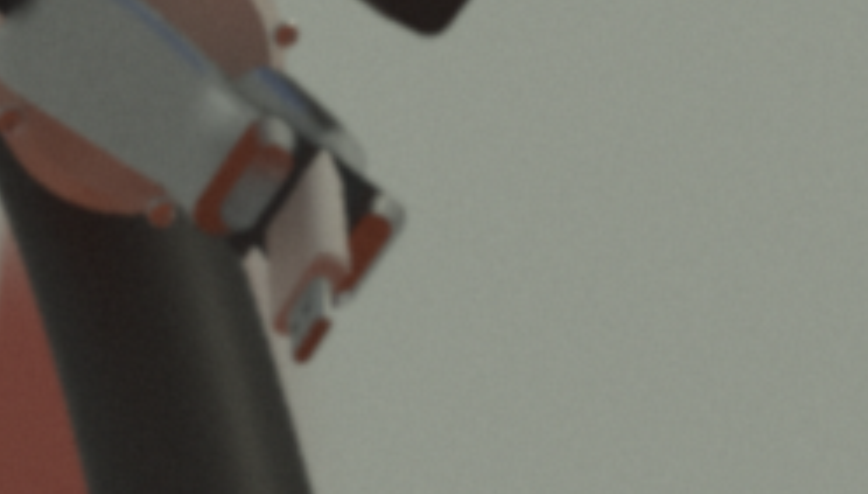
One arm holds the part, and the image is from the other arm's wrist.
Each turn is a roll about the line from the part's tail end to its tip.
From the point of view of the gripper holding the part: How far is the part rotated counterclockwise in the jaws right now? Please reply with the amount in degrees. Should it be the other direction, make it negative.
-18

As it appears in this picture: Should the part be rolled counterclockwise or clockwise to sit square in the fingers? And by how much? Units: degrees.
clockwise, 18 degrees

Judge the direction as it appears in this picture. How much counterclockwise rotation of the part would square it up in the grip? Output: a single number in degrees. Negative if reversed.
-18

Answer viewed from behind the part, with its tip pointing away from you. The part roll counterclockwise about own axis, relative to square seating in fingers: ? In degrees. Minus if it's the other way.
-18
